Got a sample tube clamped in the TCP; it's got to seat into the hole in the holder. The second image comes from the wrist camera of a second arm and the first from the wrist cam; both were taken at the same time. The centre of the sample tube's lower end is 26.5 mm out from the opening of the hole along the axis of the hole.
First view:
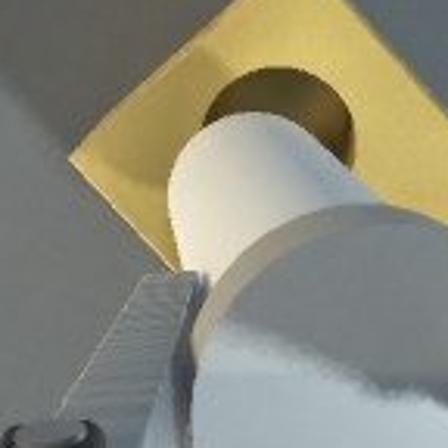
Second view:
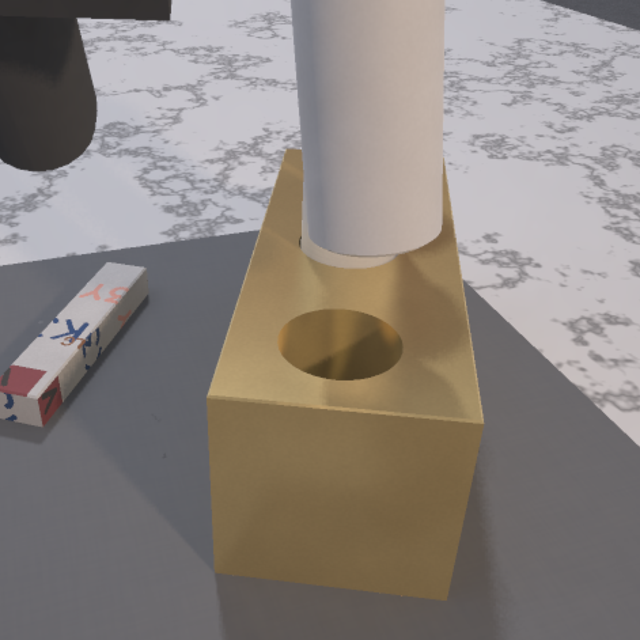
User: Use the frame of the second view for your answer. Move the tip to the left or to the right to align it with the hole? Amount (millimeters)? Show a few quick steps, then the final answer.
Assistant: Tip at (374,232), hole at (339,342)
Gap along the axis ≈ 26.5 mm
Pushed straight in, it lands at (363,343)
Its miss has a component of 24.1 px to the right
Scale that way ≈ 4.69 px/mm
Offset = 24.1 / 4.69 = 5.1 mm
=> left, 5.1 mm
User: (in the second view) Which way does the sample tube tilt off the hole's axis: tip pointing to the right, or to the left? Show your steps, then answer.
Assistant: Tip at (374,232)
30 mm back along its center line: (369,75)
If it were straight, that would be at (388,77)
The difference has a component of 19.5 px to the left
At about 5.75 px/mm, that's 19.5 / 5.75 = 3.4 mm
Its tail end leans asin(3.4 / 30) = 7° that way, so its tip points to the right
=> right
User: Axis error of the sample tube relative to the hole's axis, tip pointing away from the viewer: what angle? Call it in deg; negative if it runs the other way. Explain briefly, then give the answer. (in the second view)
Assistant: Tip at (374,232)
30 mm back along its center line: (369,75)
If it were straight, that would be at (388,77)
The difference has a component of 3.1 px away from the viewer
At about 1.6 px/mm, that's 3.1 / 1.6 = 1.9 mm
Its tail end leans asin(1.9 / 30) = 4° that way, so its tip points toward the viewer
=> -4
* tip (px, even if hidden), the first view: (252,194)
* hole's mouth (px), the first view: (278,144)
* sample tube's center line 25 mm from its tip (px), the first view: (269,224)
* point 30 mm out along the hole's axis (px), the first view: (276,176)
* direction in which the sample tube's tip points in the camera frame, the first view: [-0.20, -0.08, 0.98]
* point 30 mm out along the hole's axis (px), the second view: (349,215)
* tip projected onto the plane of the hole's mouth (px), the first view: (256,164)
